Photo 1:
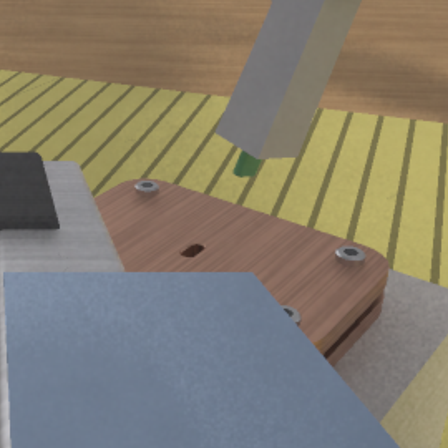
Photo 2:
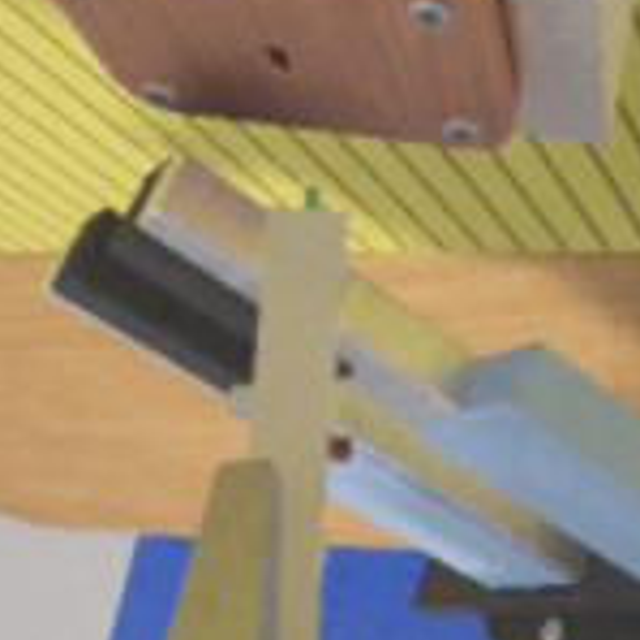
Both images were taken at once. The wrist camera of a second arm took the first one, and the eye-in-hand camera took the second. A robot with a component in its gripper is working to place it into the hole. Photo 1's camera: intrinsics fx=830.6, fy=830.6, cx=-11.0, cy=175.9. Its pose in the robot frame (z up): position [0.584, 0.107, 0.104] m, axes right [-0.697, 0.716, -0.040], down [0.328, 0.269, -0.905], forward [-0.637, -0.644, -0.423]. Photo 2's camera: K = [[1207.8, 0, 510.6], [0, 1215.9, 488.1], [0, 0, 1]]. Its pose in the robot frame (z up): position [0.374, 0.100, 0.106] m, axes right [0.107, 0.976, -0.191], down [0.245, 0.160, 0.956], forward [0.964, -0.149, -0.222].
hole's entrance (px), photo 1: [192, 249]
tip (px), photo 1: [243, 174]
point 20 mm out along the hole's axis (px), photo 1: [201, 128]
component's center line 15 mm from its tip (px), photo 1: [285, 75]
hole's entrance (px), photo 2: [279, 61]
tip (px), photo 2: [311, 198]
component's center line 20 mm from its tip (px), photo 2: [297, 367]
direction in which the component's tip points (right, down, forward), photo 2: [0.00, -0.91, 0.42]
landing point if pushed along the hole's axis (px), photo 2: [344, 69]
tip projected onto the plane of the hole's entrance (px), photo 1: [234, 265]
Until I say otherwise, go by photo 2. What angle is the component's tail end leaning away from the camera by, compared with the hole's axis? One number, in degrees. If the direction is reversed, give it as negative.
-15
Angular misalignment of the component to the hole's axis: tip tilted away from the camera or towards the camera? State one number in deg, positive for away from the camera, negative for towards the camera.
15
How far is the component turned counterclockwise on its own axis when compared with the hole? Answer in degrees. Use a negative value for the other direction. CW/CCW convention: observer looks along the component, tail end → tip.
-13
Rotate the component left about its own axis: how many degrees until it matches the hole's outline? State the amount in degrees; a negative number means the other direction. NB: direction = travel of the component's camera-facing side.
13
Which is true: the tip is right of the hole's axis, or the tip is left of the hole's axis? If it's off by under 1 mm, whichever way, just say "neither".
right
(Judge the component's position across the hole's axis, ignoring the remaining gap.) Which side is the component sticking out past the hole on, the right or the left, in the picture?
right
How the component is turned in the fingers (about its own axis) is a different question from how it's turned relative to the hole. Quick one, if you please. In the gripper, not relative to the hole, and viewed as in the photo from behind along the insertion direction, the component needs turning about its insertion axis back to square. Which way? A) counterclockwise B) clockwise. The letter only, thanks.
A
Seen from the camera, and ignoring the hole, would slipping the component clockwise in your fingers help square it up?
No
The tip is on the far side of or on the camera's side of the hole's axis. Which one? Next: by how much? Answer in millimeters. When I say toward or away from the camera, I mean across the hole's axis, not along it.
2.7 mm to the camera's side
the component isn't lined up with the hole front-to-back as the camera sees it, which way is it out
forward, toward the camera
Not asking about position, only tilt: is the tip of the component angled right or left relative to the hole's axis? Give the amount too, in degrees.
7° left
